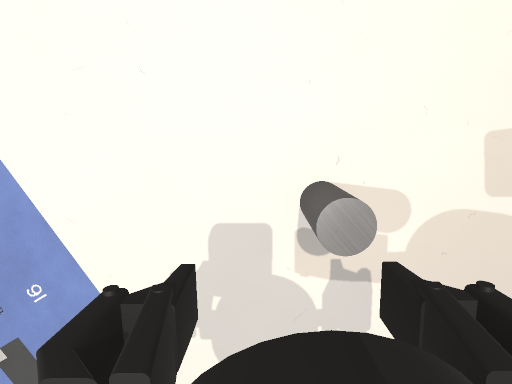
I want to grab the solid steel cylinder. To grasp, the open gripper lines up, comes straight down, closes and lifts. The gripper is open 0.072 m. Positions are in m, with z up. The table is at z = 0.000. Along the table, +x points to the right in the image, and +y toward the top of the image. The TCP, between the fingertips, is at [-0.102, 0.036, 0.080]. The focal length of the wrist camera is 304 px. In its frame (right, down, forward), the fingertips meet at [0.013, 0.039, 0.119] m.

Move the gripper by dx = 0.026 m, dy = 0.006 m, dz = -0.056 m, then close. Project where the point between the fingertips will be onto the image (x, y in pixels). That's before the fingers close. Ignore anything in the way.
[325, 233]

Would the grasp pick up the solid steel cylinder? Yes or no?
Yes
